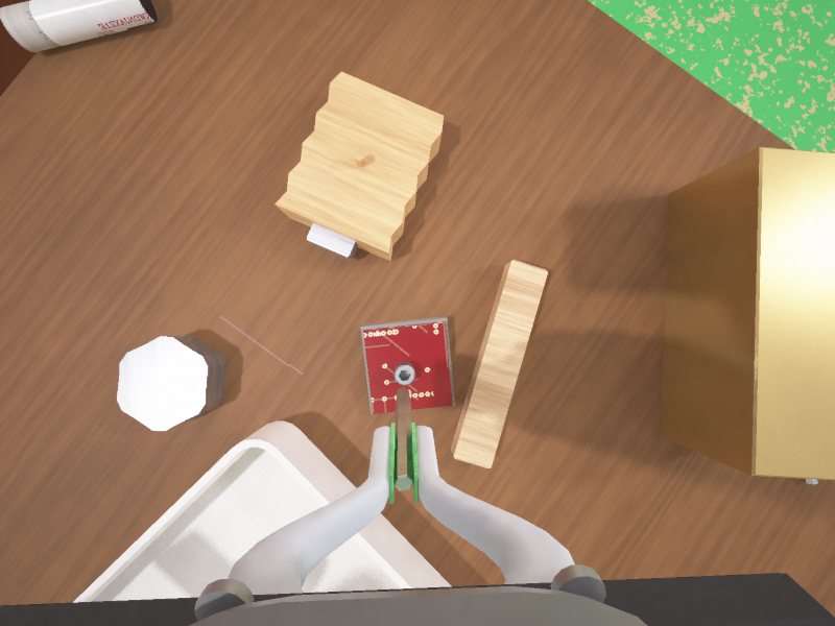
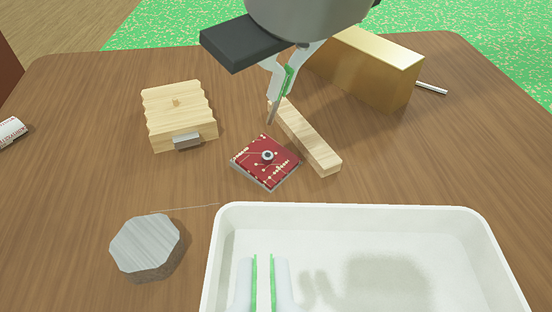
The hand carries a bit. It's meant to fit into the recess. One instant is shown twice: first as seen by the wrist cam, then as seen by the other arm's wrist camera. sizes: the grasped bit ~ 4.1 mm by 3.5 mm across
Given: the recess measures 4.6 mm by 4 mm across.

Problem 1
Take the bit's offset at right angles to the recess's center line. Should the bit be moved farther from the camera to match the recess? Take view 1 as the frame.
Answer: Yes
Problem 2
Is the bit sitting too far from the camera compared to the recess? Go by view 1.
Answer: No
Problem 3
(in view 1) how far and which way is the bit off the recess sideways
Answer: 1 mm left
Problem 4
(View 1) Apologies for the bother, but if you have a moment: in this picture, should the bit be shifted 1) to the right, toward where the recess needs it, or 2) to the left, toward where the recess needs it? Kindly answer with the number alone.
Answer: 1
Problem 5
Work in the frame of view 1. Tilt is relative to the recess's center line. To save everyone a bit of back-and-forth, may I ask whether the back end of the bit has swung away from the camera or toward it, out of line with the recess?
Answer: Away
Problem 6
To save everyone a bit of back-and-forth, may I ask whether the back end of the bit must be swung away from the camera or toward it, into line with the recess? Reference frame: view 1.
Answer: Toward
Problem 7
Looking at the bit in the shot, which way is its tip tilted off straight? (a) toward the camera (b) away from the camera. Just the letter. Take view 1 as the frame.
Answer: a
